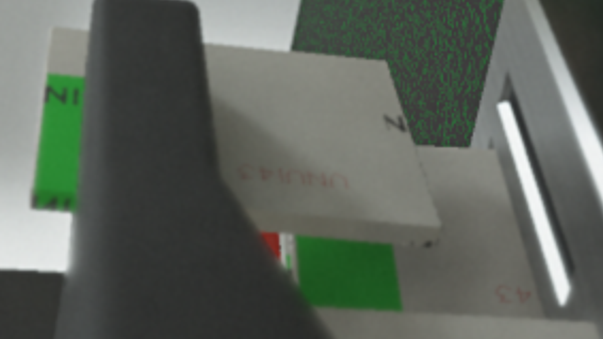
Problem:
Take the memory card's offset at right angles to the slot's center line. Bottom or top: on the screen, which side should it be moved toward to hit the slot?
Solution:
bottom

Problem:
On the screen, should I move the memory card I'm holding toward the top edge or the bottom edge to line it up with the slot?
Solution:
bottom

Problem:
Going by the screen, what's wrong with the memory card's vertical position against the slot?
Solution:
It's high

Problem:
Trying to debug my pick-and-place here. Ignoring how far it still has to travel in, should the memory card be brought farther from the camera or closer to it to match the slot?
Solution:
Closer

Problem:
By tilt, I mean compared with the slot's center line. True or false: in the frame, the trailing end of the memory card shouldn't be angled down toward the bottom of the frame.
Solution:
False

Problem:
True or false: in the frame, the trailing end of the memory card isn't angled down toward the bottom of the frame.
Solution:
True

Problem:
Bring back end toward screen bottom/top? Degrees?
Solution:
Toward screen bottom, 2.9°

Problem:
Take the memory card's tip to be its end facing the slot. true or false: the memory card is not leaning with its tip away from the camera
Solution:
false

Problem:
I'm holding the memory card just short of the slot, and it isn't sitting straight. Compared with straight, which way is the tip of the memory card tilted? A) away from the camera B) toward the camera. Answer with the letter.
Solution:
A

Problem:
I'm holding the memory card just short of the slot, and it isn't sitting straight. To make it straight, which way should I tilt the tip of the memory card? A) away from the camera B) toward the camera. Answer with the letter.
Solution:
B
